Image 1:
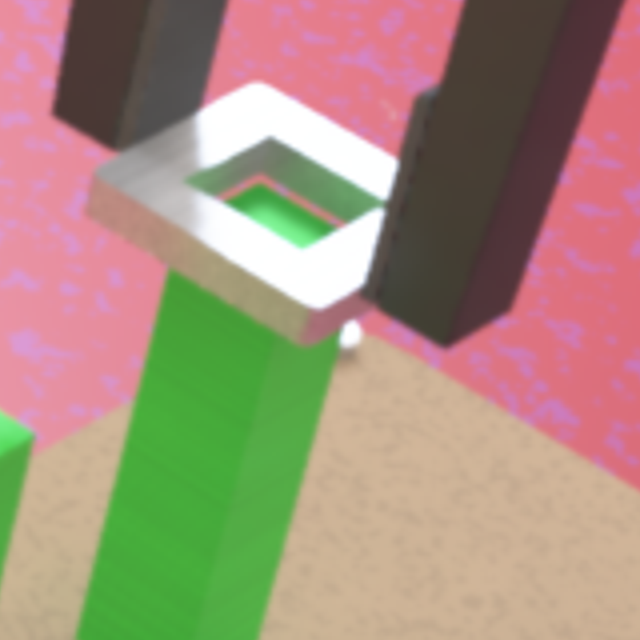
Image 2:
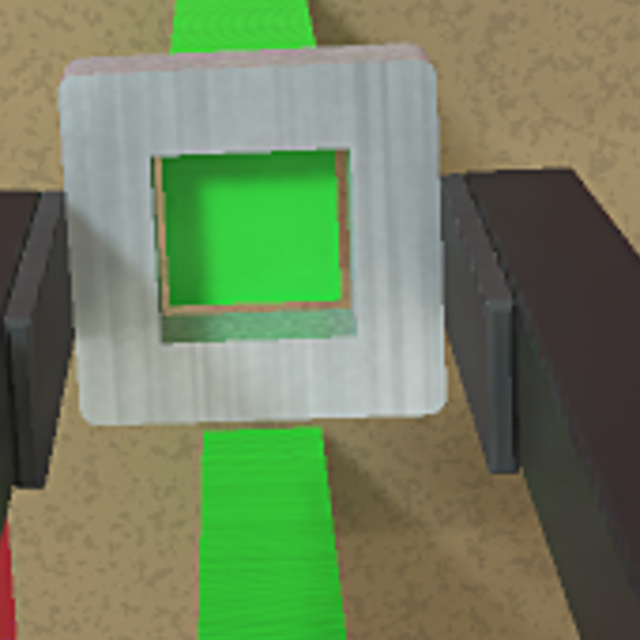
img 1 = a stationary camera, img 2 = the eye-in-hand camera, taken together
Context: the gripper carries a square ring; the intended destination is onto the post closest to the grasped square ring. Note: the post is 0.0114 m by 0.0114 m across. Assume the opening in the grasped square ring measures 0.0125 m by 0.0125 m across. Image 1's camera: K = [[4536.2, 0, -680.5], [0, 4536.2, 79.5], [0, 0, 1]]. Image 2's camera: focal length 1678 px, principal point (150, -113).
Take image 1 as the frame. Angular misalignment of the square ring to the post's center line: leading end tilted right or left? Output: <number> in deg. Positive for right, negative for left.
0
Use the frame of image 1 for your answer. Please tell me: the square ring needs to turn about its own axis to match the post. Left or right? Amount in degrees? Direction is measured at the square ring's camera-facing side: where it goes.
0 deg
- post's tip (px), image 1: (273, 234)
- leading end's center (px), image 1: (275, 234)
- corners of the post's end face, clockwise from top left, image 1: (178, 224), (259, 180), (369, 244), (287, 290)
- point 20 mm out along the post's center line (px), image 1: (327, 33)
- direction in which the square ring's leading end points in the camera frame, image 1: [-0.10, 0.83, 0.54]
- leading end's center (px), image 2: (253, 222)
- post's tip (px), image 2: (251, 221)
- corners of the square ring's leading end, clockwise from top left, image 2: (63, 57), (427, 41), (438, 383), (86, 395)
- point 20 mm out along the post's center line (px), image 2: (257, 357)
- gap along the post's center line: 0.1 mm
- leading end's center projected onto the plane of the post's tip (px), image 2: (252, 221)
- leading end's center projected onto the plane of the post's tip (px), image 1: (274, 235)
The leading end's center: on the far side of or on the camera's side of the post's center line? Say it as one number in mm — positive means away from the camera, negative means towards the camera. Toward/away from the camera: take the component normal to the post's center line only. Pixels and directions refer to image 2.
0.0
